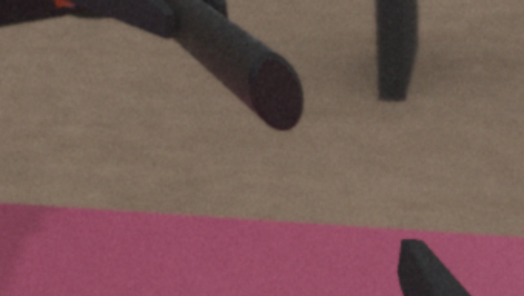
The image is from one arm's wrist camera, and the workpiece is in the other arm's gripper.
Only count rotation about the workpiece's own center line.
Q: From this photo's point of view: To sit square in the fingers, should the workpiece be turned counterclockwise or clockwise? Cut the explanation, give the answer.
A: clockwise
